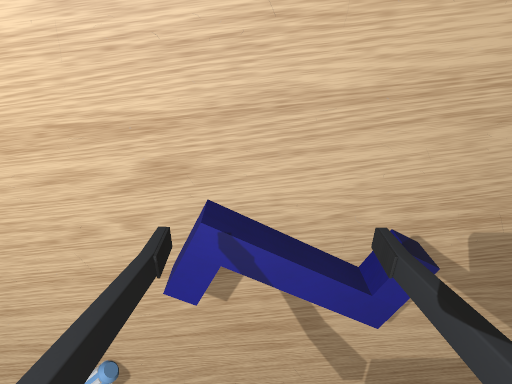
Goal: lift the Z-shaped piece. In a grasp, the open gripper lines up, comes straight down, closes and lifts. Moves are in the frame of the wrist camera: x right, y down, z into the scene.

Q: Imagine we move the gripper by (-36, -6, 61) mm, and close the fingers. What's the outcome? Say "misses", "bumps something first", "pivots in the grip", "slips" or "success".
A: slips

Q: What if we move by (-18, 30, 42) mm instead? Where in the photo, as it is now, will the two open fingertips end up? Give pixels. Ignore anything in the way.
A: (161, 273) and (318, 274)

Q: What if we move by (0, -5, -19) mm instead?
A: (158, 231) and (390, 231)

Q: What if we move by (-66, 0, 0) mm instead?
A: (36, 236) and (239, 237)

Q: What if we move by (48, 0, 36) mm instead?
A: (266, 227) and (427, 228)
